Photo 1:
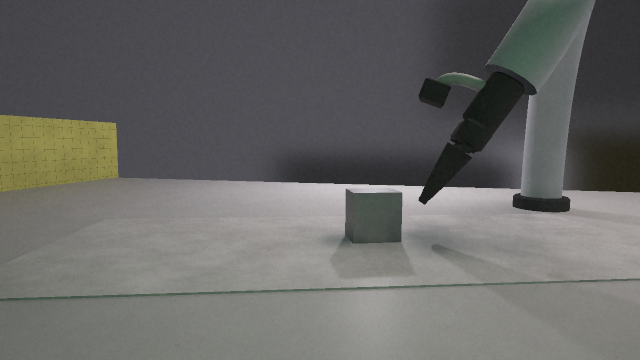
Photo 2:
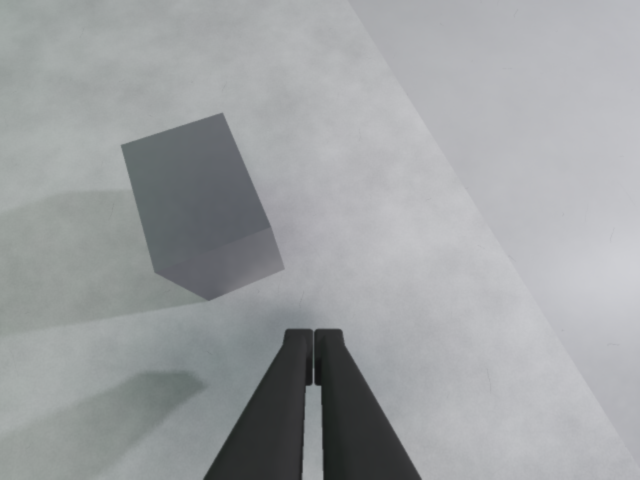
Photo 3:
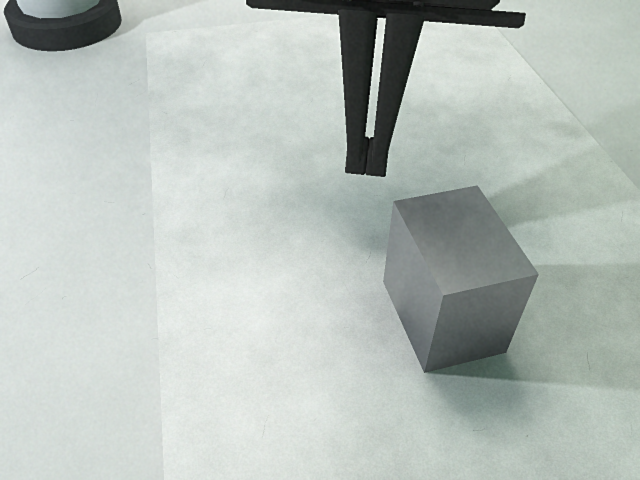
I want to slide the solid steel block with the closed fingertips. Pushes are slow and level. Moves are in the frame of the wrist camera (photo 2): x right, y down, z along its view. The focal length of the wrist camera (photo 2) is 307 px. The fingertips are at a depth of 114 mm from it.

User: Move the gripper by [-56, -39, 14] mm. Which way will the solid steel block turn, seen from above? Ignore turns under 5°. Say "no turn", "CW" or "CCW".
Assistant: CW

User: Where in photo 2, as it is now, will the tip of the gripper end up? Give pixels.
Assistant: [180, 234]

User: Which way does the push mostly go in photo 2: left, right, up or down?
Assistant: left

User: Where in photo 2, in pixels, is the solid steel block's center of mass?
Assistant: [215, 216]

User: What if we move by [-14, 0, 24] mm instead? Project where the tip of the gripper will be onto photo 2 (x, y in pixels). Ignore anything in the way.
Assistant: [284, 323]

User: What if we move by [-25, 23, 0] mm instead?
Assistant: [245, 402]

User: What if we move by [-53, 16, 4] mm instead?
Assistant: [174, 380]

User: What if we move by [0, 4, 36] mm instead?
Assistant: [315, 325]

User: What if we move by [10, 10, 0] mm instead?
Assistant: [341, 367]

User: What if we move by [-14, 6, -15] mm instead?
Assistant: [269, 375]

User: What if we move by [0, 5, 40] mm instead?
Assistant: [315, 323]
